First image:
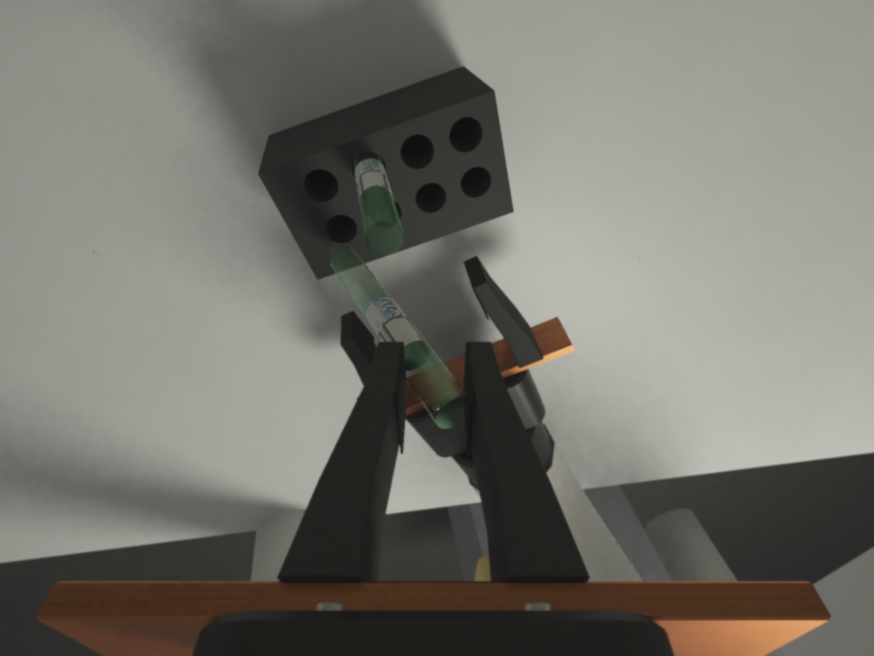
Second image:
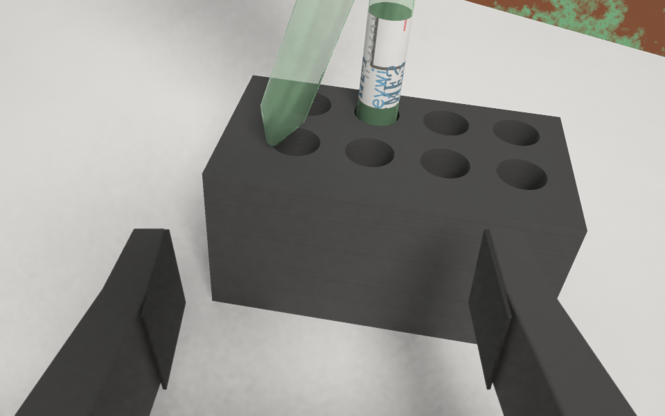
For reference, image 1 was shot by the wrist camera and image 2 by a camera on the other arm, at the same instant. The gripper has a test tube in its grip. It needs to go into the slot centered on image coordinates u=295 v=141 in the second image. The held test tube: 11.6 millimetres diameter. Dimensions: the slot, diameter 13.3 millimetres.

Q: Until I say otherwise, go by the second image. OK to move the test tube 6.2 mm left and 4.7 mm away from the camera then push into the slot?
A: Not yet. That move goes the wrong way. Tilt the test tube's rear end 15 degrees left and 7 degrees away from the camera, pivoting on its tip. Move the test tube 6.2 mm right and 4.7 mm away from the camera. Then guide it straight in.
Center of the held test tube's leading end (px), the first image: [335, 248]
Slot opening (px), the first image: [341, 229]
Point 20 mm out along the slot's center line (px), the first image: [343, 253]
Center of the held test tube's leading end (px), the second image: [272, 141]
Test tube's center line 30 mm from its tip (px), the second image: [307, 46]
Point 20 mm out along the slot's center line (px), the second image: [298, 74]
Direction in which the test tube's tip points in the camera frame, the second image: [-0.33, 0.65, 0.68]
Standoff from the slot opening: 2.9 mm
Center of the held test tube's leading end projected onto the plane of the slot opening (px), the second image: [271, 151]
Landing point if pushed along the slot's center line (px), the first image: [335, 244]

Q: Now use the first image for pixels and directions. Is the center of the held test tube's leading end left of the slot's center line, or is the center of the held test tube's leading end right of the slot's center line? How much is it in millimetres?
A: Left, 2.9 mm

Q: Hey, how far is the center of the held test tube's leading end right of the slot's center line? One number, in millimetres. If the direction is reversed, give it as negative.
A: -2.9
